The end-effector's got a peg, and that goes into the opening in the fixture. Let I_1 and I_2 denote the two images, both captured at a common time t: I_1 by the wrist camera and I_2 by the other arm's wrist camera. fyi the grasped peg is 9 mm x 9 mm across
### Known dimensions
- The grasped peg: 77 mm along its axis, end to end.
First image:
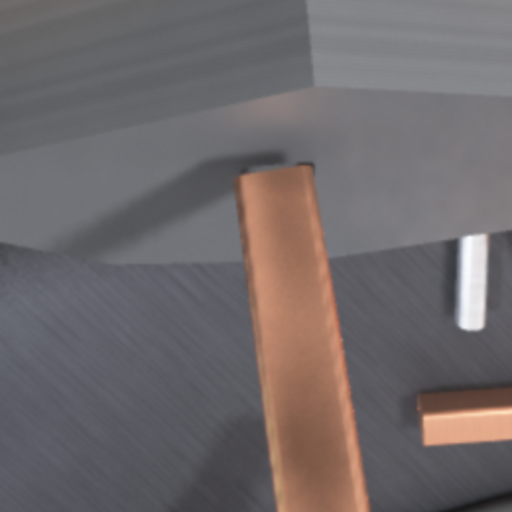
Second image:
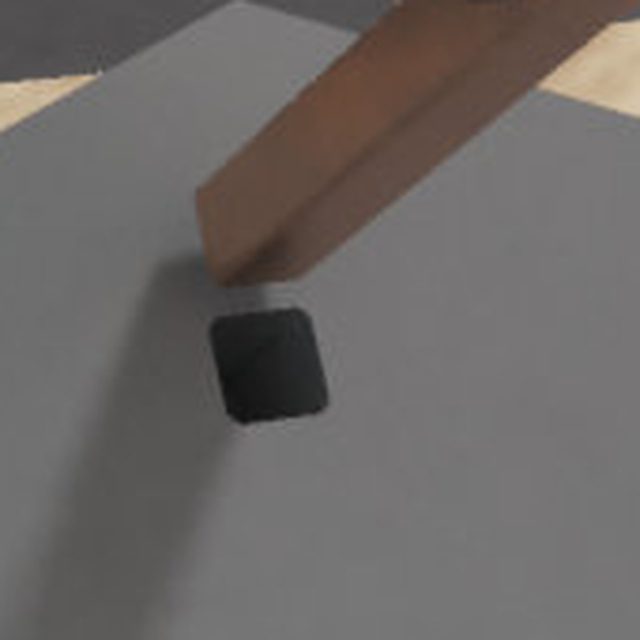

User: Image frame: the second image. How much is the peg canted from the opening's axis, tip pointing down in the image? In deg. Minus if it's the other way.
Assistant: 1
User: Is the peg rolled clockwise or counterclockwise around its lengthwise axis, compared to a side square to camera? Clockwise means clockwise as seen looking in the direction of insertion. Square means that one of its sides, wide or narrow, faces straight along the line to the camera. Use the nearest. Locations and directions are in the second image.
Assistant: Clockwise
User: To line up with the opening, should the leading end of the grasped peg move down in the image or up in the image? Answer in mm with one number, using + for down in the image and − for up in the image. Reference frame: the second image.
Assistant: 10.3
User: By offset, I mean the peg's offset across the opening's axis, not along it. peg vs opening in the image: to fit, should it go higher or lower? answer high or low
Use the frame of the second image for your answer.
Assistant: low
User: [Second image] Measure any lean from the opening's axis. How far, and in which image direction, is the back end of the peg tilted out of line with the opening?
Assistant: 4° to the right
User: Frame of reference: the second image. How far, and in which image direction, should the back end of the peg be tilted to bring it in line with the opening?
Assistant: 4° to the left
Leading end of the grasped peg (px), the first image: (273, 179)
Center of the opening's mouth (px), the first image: (278, 174)
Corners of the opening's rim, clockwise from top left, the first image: (238, 168), (314, 161), (314, 179), (243, 185)
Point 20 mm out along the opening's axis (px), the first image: (290, 342)
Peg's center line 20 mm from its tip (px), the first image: (301, 365)
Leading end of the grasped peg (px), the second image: (250, 232)
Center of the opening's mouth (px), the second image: (269, 365)
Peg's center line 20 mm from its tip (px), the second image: (346, 148)
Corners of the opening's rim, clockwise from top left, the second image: (205, 318), (308, 305), (333, 412), (229, 427)
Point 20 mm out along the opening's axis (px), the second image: (350, 290)
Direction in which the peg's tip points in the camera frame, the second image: [-0.37, 0.42, 0.83]
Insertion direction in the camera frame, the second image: [-0.30, 0.42, 0.86]
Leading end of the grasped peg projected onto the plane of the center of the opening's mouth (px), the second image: (237, 245)
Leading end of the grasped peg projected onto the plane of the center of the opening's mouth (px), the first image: (271, 152)
